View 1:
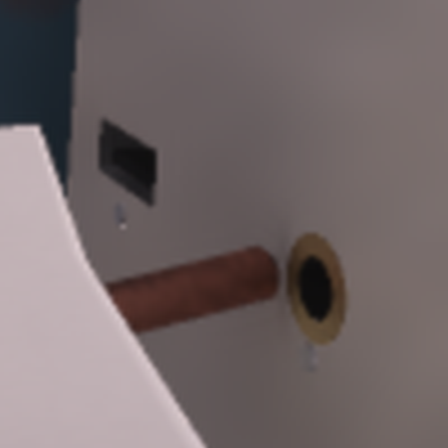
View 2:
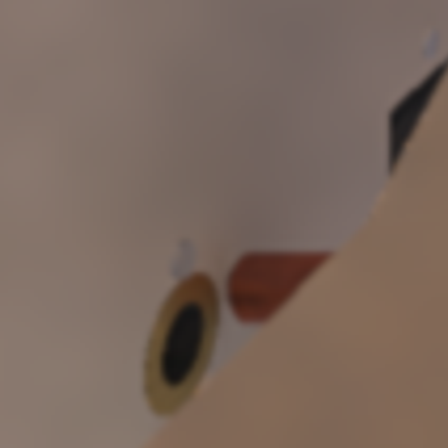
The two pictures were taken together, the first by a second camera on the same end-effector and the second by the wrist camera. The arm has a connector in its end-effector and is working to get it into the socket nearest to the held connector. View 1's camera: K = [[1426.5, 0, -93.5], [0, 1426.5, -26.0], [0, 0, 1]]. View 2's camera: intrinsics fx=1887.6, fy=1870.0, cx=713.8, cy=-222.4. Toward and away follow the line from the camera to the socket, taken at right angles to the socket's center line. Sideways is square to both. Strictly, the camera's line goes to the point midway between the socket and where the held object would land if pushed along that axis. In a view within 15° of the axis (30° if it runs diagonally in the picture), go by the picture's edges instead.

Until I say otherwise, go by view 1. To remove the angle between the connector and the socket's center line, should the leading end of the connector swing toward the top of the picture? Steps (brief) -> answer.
Leading end at (270, 270)
10 mm back along its center line: (146, 302)
If it were straight, that would be at (145, 277)
The difference has a component of 25.5 px toward the bottom of the picture
At about 14.3 px/mm, that's 25.5 / 14.3 = 1.8 mm
Its tail end leans asin(1.8 / 10) = 10° that way, so its leading end points toward the top of the picture
Final answer: No
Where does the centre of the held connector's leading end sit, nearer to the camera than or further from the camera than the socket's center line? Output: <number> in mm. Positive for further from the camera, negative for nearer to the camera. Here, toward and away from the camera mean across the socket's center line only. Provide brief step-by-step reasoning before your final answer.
View 1: leading end at (270, 270), socket at (315, 288)
View 2: leading end at (239, 287), socket at (182, 343)
Let g be the gap along the axis, d the offset away from view 1's camera, and s the offset downward in view 1
s ≈ -1.5 mm
In view 1 it looks 3.0 mm out along the axis: 0.86 g + 0.51 d = 3.0
In view 2 it looks -3.5 mm across the axis (down is positive): -0.83 d - 0.55 s = -3.5
Solving: g = 0.4 mm, d = 5.2 mm
Final answer: 5.2
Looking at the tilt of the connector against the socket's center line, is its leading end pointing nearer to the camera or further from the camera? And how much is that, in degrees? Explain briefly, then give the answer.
If it were straight, the connector would be seen about 61° from end-on
It's seen about 65° from end-on
Its tail end leans 65 - 61 = 4° further from the camera, so its leading end points nearer to the camera
Final answer: 4° nearer
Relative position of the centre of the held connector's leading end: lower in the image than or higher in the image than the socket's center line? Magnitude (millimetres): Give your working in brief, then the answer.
Leading end at (270, 270), socket at (315, 288)
Gap along the axis ≈ 0.4 mm
Pushed straight in, it lands at (275, 270)
Its miss has a component of 20.8 px toward the top of the picture
Scale that way ≈ 14.31 px/mm
Offset = 20.8 / 14.31 = 1.5 mm
Final answer: 1.5 mm higher
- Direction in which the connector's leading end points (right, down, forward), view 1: [0.95, -0.18, 0.24]
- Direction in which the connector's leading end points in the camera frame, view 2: [-0.95, 0.08, 0.29]
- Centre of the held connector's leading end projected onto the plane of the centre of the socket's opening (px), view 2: (232, 286)
